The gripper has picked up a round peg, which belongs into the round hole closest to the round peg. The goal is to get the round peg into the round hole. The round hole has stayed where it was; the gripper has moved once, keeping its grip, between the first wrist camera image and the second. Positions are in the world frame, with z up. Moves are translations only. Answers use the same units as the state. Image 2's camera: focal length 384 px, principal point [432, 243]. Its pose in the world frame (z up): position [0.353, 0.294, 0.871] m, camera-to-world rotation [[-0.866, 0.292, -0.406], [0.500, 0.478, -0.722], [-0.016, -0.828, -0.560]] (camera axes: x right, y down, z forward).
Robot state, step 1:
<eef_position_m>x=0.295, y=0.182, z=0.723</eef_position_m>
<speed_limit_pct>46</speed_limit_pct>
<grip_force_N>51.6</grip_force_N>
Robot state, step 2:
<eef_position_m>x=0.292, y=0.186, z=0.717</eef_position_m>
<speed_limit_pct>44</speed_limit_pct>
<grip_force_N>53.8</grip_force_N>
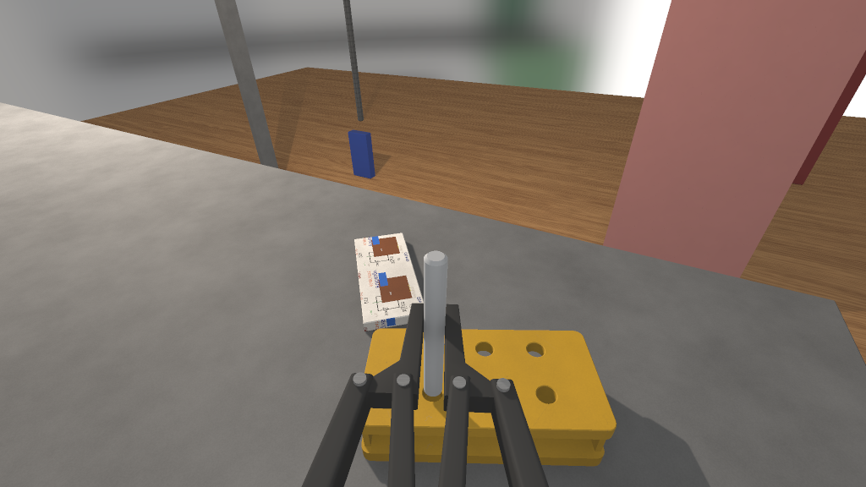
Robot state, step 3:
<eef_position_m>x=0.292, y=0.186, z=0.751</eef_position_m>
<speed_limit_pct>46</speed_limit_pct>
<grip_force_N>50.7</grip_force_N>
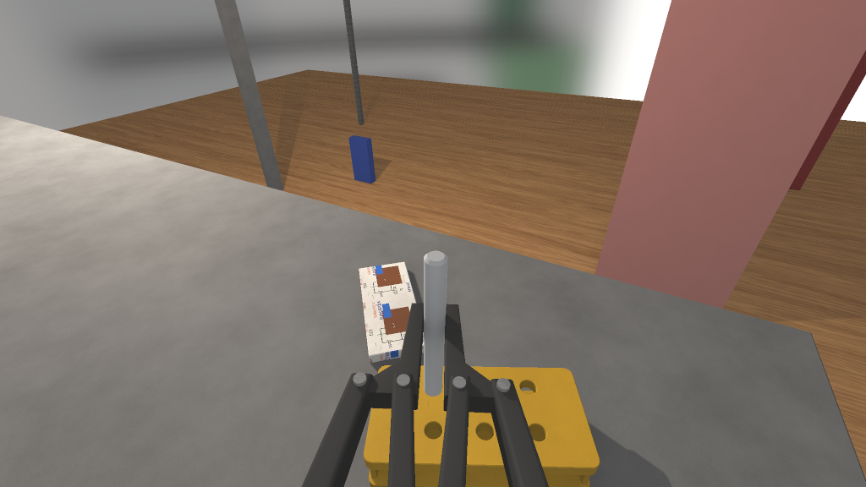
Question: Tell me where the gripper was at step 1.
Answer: x=0.295, y=0.182, z=0.723
